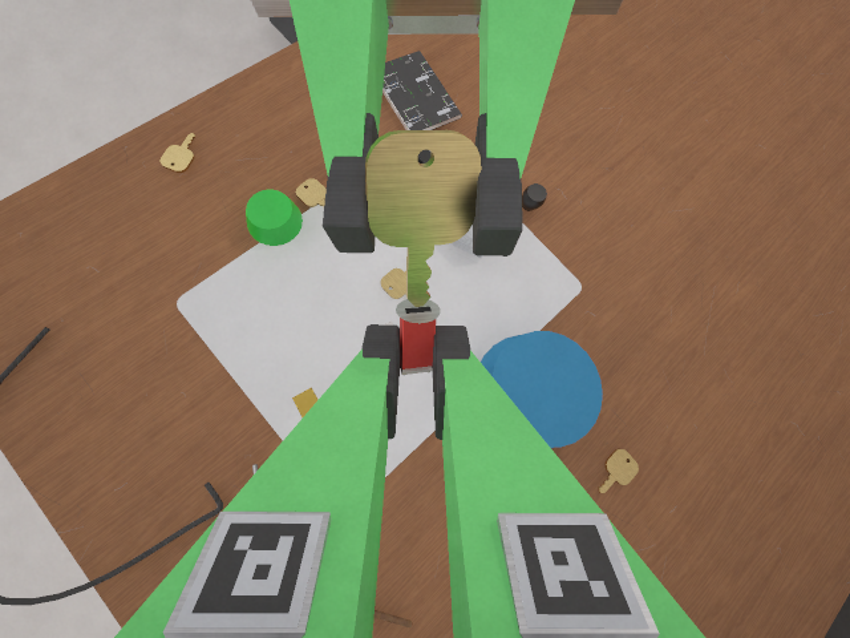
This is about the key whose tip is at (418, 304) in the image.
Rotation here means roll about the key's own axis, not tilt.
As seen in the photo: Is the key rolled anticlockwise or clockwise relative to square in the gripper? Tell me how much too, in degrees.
anticlockwise, 16°
